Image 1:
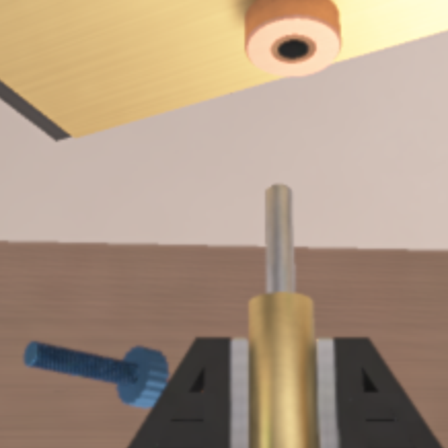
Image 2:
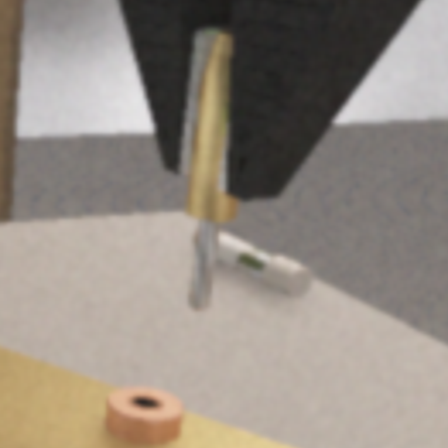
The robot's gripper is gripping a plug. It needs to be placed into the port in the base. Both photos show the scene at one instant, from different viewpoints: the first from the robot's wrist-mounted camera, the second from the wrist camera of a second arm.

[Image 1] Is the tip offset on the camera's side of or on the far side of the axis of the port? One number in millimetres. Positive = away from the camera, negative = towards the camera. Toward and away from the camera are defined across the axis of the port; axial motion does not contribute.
7.4

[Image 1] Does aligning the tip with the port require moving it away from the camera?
no

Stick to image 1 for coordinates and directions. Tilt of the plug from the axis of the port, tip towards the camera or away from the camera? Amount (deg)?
0°
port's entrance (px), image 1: (293, 49)
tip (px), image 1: (278, 188)
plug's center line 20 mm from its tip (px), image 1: (281, 317)
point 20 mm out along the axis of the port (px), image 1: (298, 166)
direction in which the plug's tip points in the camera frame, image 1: [0.00, -0.91, 0.42]
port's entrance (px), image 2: (145, 402)
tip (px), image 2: (198, 308)
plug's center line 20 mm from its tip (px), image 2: (212, 203)
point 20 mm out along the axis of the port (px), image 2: (156, 304)
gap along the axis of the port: 19.2 mm
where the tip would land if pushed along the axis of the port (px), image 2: (186, 402)
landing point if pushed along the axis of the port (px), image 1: (274, 79)

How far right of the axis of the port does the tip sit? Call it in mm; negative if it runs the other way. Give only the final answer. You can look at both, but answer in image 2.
7.5

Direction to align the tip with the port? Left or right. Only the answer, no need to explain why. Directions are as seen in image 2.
left

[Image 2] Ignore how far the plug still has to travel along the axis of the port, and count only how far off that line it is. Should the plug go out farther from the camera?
No

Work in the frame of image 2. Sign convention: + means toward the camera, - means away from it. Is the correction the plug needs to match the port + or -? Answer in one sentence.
The correction is +.
